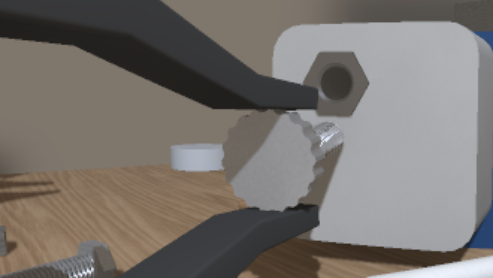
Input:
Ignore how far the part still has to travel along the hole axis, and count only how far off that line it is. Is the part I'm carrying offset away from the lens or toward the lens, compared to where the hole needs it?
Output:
It's offset away from the lens.

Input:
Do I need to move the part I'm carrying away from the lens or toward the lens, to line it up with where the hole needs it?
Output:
I need to move it toward the lens.

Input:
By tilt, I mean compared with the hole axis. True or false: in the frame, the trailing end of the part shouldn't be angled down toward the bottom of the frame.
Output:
True

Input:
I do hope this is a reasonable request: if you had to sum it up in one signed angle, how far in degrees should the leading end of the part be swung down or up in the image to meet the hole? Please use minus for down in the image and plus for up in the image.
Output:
-3°

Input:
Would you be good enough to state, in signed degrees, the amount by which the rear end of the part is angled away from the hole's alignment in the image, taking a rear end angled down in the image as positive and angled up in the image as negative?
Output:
+3°

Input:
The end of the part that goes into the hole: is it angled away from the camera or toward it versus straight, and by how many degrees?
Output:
Away from the camera, 6°

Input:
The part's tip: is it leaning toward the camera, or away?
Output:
away

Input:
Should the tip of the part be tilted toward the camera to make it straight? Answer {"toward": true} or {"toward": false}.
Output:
{"toward": true}

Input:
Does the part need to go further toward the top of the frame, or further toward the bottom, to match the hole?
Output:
Further toward the top

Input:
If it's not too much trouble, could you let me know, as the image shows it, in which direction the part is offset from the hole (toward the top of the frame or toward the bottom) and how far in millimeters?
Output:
Toward the bottom of the frame, 19.9 mm

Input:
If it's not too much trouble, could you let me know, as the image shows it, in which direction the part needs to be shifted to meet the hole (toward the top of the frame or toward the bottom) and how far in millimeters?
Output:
Toward the top of the frame, 19.9 mm
